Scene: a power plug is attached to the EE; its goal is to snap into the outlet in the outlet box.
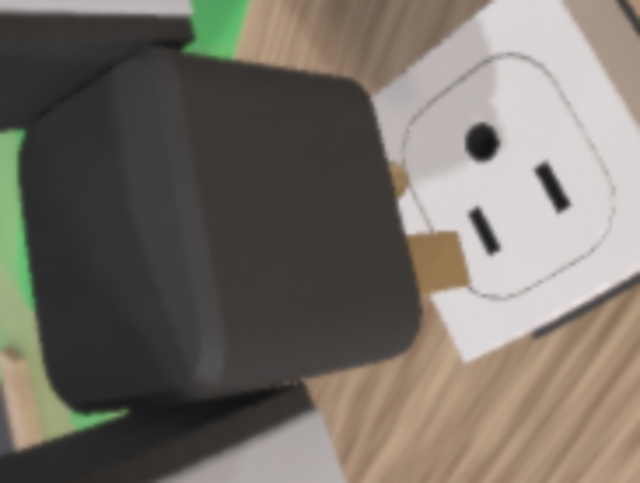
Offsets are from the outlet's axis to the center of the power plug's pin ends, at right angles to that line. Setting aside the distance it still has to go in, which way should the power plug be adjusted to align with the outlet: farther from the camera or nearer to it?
Farther
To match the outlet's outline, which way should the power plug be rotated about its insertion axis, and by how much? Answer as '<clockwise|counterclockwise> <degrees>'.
counterclockwise 12
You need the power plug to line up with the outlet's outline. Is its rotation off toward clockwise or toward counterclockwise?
It's off toward clockwise.
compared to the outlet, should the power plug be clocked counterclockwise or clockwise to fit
counterclockwise
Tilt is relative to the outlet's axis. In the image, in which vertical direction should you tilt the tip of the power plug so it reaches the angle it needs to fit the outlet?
Up
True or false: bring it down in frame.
False
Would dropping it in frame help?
No
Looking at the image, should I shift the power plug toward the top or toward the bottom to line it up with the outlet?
Shift it toward the top of the image.
